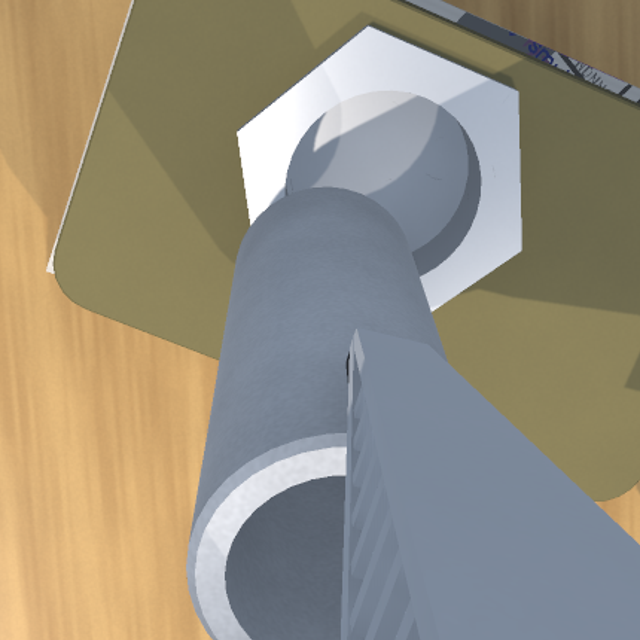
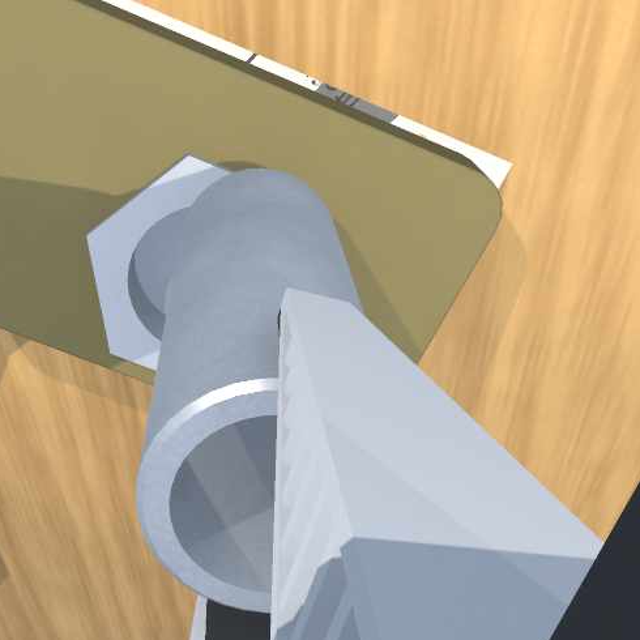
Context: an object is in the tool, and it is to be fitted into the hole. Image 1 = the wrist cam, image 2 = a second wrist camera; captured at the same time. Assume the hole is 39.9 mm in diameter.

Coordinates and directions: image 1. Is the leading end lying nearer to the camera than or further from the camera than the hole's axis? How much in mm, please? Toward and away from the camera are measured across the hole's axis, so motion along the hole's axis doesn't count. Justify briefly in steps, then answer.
Image 1: leading end at (323, 275), hole at (382, 192)
Image 2: leading end at (257, 245), hole at (207, 283)
Let g be the gap along the axis, d the offset away from image 1's camera, and s the offset to the right in image 1
s ≈ -14.5 mm
In image 1 it looks 11.7 mm out along the axis: 0.25 g + 0.96 d + 0.13 s = 11.7
In image 2 it looks -9.4 mm out along the axis: 0.35 g - 0.9 d + 0.26 s = -9.4
Solving: g = 12.2 mm, d = 11.0 mm
So: Further, 11.0 mm
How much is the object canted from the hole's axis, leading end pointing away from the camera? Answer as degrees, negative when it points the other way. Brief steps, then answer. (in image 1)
If it were straight, the object would be seen about 18° from end-on
It's seen about 18° from end-on
Its rear end leans 18 - 18 = 0°
So: 0
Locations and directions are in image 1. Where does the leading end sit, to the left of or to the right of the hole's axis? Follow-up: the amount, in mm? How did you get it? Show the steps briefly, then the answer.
Leading end at (323, 275), hole at (382, 192)
Gap along the axis ≈ 12.0 mm
Pushed straight in, it lands at (322, 257)
Its miss has a component of 70.5 px to the left
Scale that way ≈ 4.87 px/mm
Offset = 70.5 / 4.87 = 14.5 mm
So: Left, 14.5 mm
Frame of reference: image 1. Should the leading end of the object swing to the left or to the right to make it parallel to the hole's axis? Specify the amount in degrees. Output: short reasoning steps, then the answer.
Leading end at (323, 275)
50 mm back along its center line: (331, 376)
If it were straight, that would be at (330, 375)
The difference has a component of 0.0 px to the right
At about 6.38 px/mm, that's 0.0 / 6.38 = 0.0 mm
Its rear end leans asin(0.0 / 50) = 0° that way
So: 0°
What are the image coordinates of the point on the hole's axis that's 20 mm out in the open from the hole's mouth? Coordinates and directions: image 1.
(390, 218)
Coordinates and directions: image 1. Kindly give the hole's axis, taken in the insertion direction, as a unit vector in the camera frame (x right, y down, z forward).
[0.06, -0.46, 0.88]
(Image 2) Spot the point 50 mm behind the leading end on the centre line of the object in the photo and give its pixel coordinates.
(263, 332)
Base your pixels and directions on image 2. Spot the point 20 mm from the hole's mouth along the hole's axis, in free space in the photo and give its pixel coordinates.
(204, 314)
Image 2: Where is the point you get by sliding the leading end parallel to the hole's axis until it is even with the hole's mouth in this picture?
(256, 230)
